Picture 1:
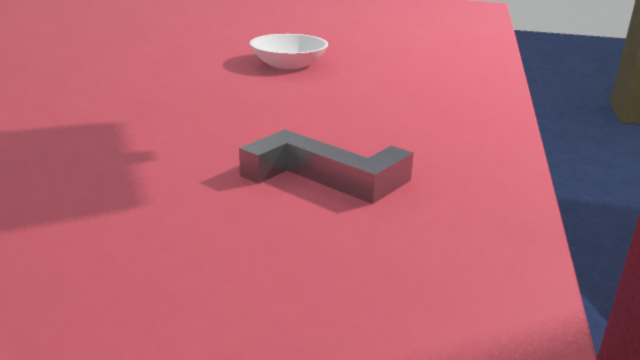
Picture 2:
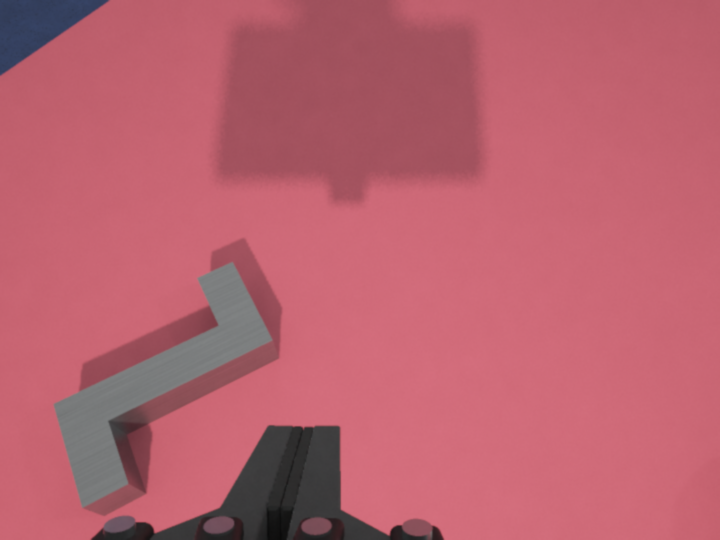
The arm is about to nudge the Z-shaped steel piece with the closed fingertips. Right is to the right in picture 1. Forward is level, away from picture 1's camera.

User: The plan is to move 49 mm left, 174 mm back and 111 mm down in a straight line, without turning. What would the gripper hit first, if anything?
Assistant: Nothing
